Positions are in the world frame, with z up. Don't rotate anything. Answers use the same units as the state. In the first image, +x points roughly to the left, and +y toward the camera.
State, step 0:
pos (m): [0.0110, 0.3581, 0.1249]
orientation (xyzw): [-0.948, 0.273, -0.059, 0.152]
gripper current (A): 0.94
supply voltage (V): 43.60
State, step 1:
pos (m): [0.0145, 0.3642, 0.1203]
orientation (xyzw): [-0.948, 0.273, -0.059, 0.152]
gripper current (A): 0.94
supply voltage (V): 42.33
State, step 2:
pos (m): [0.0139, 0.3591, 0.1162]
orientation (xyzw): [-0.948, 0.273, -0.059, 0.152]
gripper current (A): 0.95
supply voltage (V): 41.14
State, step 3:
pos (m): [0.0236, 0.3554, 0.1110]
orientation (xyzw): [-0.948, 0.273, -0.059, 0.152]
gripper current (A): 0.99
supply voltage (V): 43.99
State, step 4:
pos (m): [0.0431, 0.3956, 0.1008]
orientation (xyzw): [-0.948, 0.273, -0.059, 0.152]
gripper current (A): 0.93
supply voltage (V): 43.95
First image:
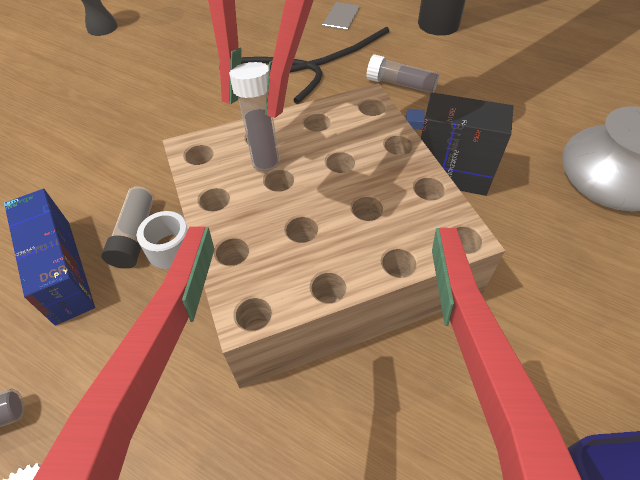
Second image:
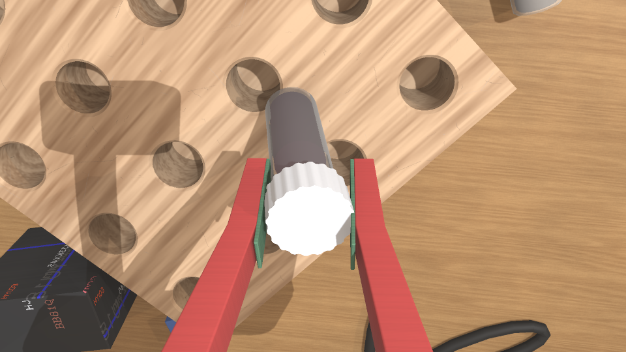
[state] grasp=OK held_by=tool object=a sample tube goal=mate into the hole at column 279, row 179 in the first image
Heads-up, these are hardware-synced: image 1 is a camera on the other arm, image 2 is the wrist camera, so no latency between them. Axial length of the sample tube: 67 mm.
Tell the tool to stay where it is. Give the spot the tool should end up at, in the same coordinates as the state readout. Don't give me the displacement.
[0.0431, 0.3956, 0.1008]
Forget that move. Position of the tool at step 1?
[0.0145, 0.3642, 0.1203]
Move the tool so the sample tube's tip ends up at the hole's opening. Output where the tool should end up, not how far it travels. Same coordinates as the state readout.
[0.0357, 0.4101, 0.0989]
